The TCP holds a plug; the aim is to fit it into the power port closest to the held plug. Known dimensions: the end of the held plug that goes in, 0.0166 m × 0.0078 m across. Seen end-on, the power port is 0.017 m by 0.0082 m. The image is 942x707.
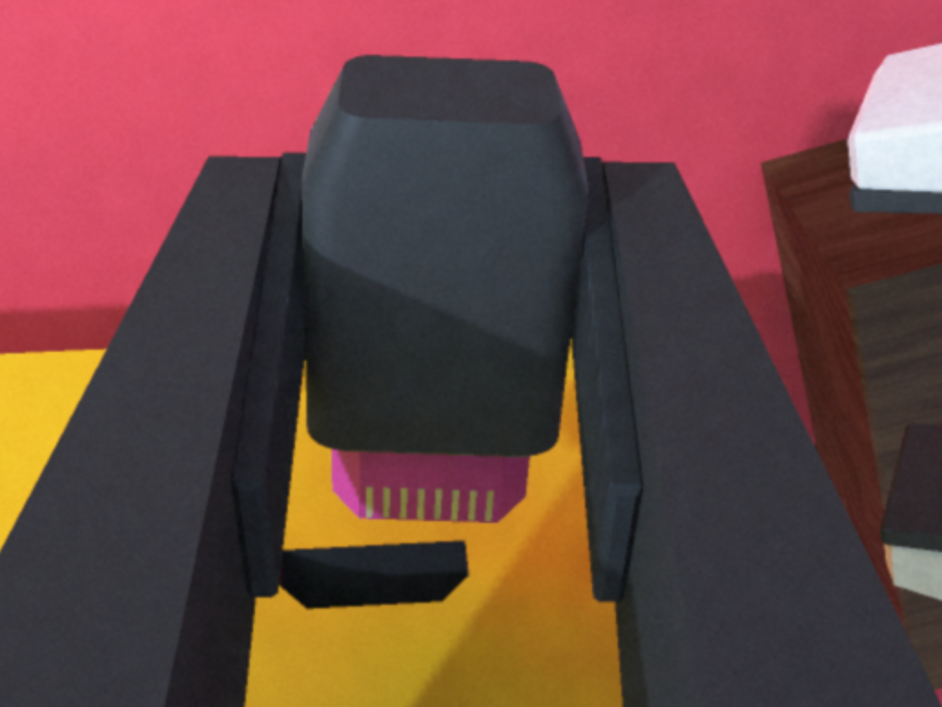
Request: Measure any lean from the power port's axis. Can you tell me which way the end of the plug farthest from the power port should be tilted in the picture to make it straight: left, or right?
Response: Left

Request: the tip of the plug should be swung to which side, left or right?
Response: right

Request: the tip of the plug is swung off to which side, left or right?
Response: left

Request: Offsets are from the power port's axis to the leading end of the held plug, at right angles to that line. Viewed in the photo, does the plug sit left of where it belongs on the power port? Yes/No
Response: No

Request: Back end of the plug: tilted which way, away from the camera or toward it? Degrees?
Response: Toward the camera, 9°

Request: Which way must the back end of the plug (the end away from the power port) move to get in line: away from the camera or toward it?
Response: Away from the camera

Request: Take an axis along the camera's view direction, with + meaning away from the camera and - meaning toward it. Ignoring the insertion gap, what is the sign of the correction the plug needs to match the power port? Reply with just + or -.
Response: +

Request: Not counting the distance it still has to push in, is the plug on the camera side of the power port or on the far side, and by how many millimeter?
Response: On the camera side, 0.9 mm.

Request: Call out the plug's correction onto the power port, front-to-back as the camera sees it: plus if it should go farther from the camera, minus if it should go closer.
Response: +0.9 mm

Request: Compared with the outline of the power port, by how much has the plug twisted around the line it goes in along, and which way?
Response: Clockwise, 3°.

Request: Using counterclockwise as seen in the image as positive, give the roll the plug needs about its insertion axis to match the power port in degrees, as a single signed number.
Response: 3

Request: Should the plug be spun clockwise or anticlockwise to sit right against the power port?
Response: anticlockwise
